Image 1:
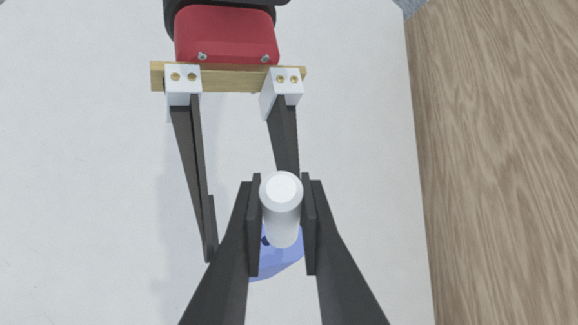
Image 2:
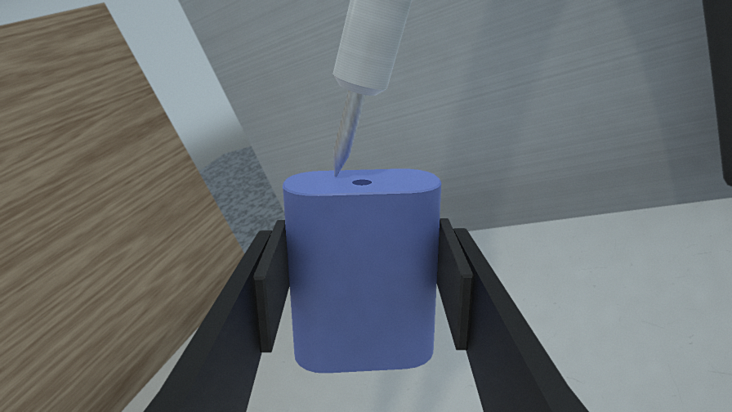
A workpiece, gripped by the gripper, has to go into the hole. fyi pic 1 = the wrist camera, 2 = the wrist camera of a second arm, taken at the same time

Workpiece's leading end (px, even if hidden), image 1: (282, 246)
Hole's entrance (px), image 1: (266, 240)
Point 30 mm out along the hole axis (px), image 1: (285, 221)
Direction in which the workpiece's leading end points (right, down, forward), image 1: [-0.01, 0.43, 0.90]
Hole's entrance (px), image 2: (361, 182)
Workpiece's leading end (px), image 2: (335, 176)
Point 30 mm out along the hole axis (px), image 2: (360, 46)
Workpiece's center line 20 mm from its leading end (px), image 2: (356, 94)
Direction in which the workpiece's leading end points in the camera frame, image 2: [-0.26, 0.89, 0.38]
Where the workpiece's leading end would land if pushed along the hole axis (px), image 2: (335, 178)
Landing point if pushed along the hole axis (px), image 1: (281, 246)
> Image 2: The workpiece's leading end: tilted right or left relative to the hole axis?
Left
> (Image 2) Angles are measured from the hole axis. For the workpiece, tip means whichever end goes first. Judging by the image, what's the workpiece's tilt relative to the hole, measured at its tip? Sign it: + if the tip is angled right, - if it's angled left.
-15°
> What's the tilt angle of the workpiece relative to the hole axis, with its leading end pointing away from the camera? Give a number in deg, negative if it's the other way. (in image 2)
4
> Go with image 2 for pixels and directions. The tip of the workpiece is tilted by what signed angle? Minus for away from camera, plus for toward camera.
-4°
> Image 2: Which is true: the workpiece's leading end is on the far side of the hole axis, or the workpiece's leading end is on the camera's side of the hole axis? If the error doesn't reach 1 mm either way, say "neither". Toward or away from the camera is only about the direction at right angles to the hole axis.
Far side
